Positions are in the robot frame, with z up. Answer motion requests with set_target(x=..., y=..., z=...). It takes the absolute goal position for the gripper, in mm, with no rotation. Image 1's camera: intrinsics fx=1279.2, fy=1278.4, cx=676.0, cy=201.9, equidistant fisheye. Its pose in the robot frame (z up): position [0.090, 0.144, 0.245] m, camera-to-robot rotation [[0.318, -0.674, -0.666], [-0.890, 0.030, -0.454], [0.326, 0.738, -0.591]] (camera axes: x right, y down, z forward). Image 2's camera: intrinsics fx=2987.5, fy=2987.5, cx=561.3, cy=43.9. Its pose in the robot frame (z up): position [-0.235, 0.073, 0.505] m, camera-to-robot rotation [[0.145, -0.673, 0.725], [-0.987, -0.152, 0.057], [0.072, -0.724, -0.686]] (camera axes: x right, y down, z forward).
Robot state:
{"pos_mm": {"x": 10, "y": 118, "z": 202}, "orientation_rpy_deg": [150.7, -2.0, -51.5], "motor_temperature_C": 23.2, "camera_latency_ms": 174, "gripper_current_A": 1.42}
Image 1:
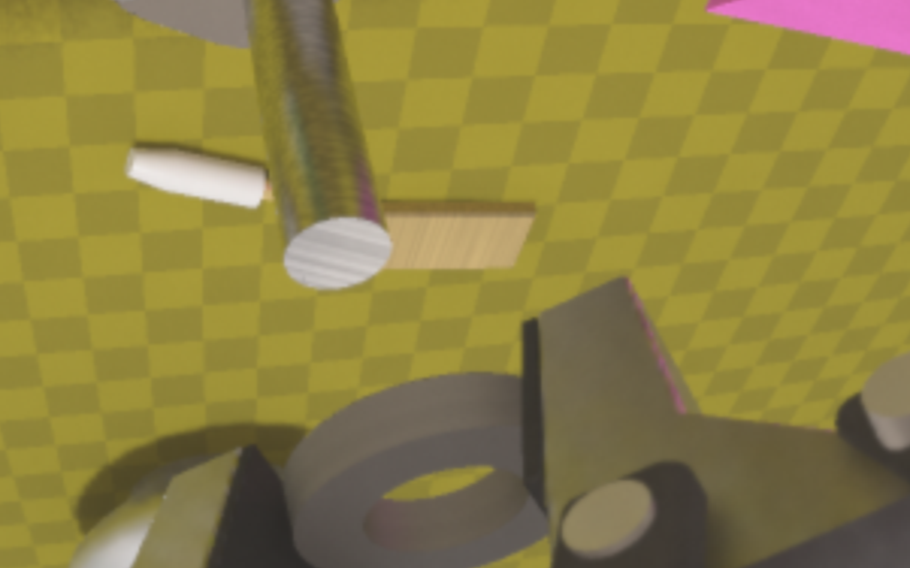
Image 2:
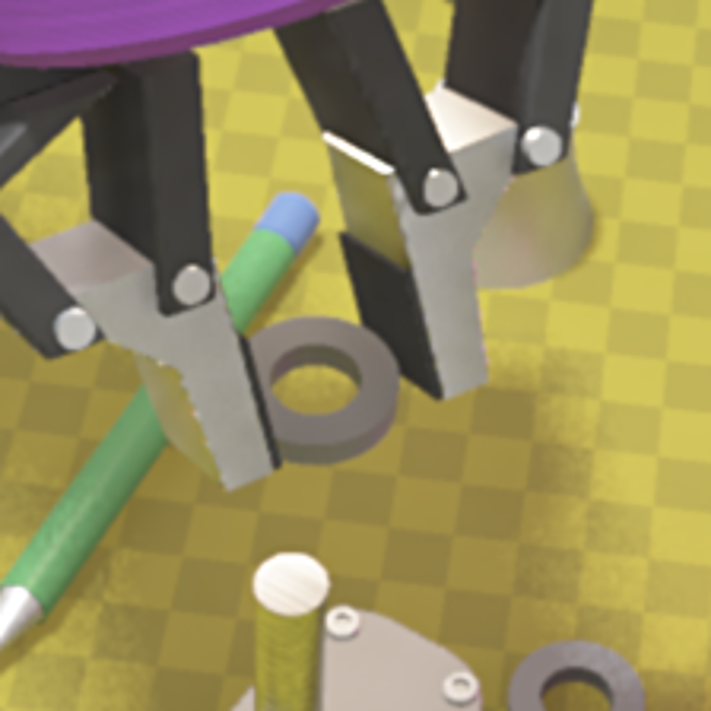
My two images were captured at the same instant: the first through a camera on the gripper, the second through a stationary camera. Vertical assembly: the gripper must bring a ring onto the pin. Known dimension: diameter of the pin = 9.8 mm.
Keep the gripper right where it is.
set_target(x=10, y=118, z=202)
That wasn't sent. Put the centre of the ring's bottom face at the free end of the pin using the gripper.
set_target(x=0, y=119, z=175)
